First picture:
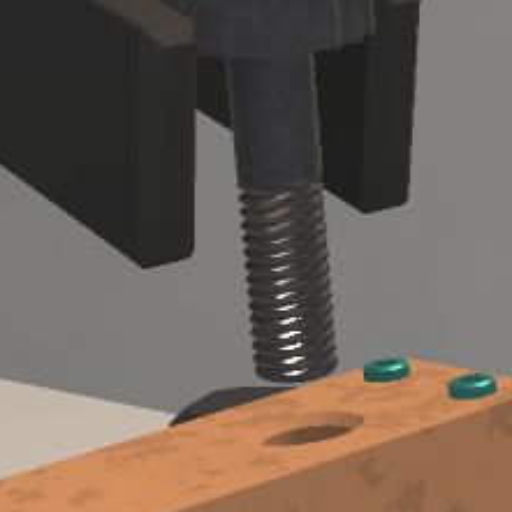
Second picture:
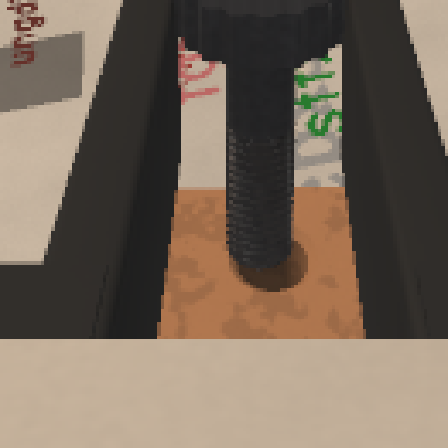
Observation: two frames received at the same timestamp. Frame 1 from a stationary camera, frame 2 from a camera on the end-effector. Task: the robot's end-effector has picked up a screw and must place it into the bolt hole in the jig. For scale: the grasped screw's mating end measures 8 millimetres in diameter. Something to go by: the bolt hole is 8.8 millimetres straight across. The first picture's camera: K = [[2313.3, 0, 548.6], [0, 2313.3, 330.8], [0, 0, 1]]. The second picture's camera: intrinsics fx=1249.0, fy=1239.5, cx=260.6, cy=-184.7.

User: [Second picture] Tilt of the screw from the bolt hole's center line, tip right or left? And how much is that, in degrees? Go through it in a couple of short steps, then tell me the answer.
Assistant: Tip at [259, 247]
30 mm back along its center line: [260, 33]
If it were straight, that would be at [259, 54]
The difference has a component of 0.6 px right
At about 9.27 px/mm, that's 0.6 / 9.27 = 0.1 mm
Its tail end leans asin(0.1 / 30) = 0° that way
Final answer: 0°
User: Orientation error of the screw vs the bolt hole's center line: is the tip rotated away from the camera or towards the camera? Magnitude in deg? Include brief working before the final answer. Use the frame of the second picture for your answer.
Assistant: If it were straight, the screw would be seen about 41° from end-on
It's seen about 48° from end-on
Its tail end leans 48 - 41 = 7° away from the camera, so its tip points towards the camera
Final answer: 7° towards
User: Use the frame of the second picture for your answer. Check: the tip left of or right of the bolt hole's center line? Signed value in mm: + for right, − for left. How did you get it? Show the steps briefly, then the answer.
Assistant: Tip at [259, 247], bolt hole at [272, 256]
Gap along the axis ≈ 4.9 mm
Pushed straight in, it lands at [259, 274]
Its miss has a component of 13.2 px left
Scale that way ≈ 8.23 px/mm
Offset = 13.2 / 8.23 = 1.6 mm
Final answer: -1.6
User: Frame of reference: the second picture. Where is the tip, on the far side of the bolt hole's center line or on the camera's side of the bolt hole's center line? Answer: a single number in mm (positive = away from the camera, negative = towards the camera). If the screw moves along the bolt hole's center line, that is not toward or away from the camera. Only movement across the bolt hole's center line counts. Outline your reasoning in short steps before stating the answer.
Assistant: The second picture: tip at [259, 247], bolt hole at [272, 256]
The first picture: tip at [296, 369], bolt hole at [305, 428]
Let g be the gap along the axis, d the offset away from the second picture's camera, and s the offset to the right in the second picture
s ≈ -1.6 mm
In the second picture it looks 1.0 mm out along the axis: 0.65 g + 0.76 d + 0.01 s = 1.0
In the first picture it looks 5.5 mm out along the axis: 0.97 g - 0.22 d - 0.13 s = 5.5
Solving: g = 4.8 mm, d = -2.8 mm
Final answer: -2.8
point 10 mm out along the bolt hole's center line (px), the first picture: [289, 323]
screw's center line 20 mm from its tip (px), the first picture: [278, 162]
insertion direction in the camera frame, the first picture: [0.12, 0.97, 0.23]
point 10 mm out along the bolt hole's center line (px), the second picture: [273, 198]
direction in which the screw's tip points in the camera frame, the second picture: [0.00, 0.92, 0.39]
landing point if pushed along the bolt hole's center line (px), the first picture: [303, 419]
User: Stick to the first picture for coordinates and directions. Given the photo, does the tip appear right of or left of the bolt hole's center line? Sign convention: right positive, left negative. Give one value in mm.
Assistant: 0.0
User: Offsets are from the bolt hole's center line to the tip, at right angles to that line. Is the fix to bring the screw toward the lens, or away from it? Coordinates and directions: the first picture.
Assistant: Toward the lens, 3.2 mm.
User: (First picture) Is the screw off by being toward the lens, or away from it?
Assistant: Away from the lens, 3.2 mm.
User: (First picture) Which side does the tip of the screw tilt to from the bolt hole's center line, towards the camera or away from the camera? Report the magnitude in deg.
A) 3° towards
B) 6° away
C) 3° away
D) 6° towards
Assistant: B
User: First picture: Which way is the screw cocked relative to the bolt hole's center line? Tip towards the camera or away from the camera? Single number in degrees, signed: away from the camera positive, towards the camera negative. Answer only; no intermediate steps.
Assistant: 6
